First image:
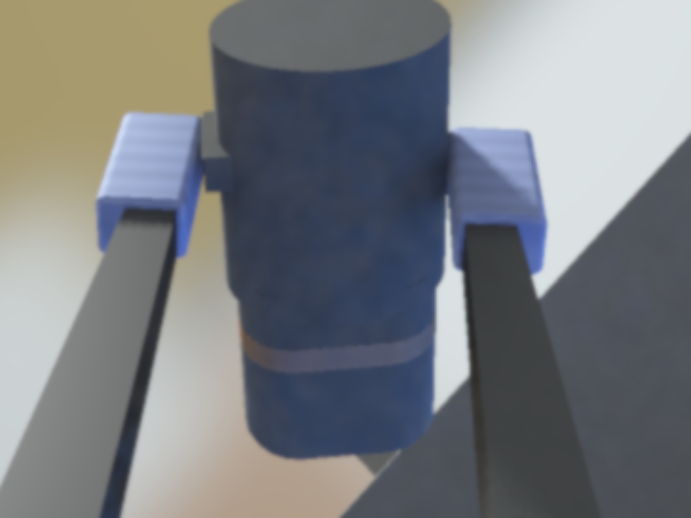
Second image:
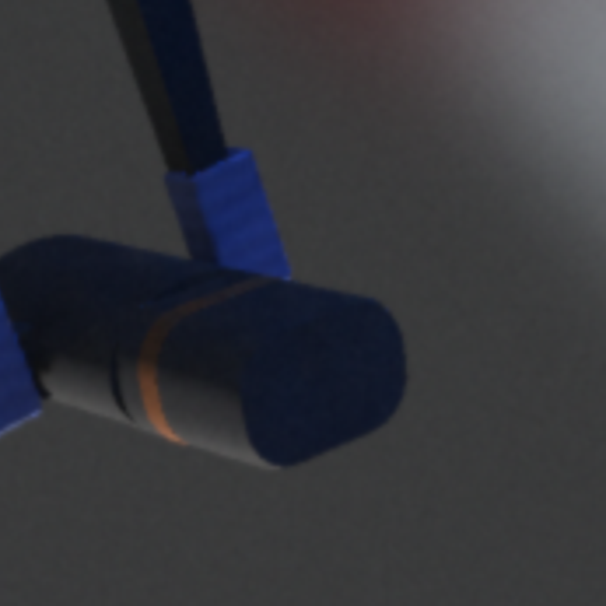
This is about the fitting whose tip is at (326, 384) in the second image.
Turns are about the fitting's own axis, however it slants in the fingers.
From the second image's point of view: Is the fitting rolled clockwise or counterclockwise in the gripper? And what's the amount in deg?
Clockwise, 8 degrees
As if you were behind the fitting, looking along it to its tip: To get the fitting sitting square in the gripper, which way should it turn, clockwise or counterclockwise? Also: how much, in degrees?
Clockwise, 8 degrees
